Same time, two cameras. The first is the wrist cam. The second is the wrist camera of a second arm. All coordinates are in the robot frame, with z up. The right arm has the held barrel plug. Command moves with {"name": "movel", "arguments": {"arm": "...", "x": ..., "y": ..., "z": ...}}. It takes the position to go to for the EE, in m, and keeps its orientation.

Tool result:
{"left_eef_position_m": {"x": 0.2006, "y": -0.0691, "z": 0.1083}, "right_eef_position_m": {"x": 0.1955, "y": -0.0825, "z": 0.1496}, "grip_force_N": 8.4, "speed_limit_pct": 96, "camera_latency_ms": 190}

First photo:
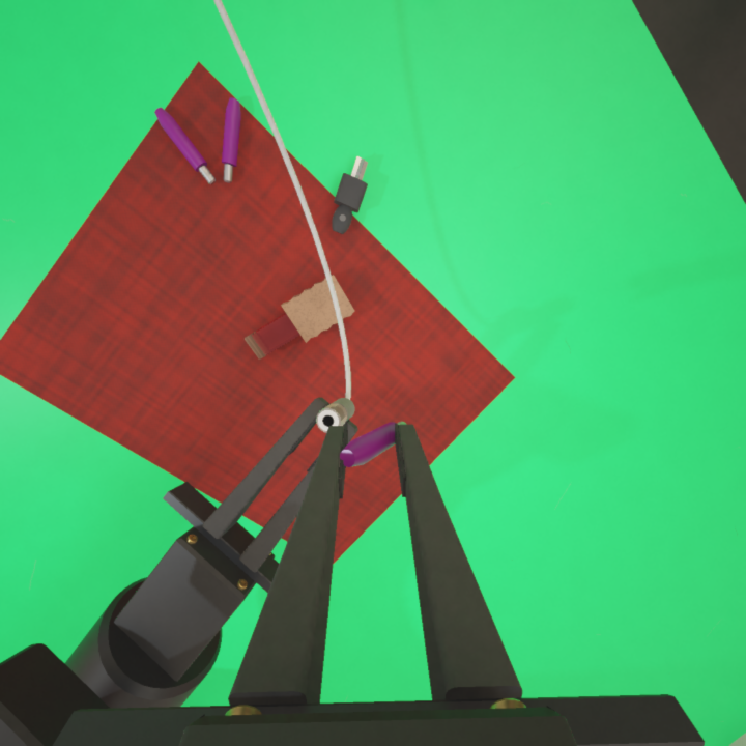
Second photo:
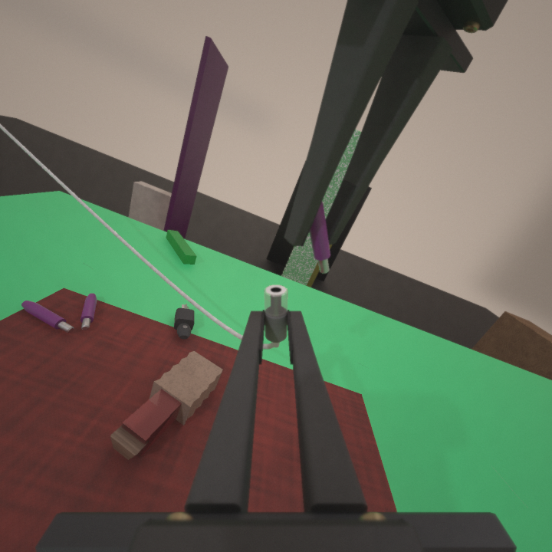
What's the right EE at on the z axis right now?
0.1496 m

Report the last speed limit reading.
96%

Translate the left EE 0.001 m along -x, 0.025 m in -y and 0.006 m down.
{"name": "movel", "arguments": {"arm": "left", "x": 0.1996, "y": -0.0941, "z": 0.1023}}
